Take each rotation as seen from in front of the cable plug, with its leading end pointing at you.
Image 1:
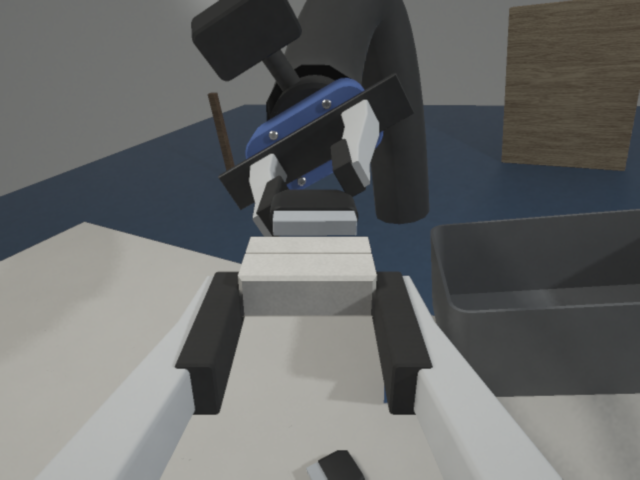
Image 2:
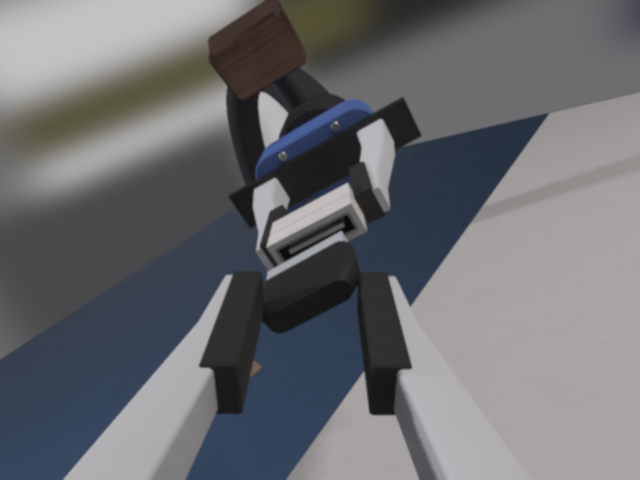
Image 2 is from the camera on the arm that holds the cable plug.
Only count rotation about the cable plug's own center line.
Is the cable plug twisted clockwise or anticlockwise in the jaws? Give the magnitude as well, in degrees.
clockwise, 31°

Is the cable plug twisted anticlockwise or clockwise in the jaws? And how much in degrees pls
clockwise, 31°
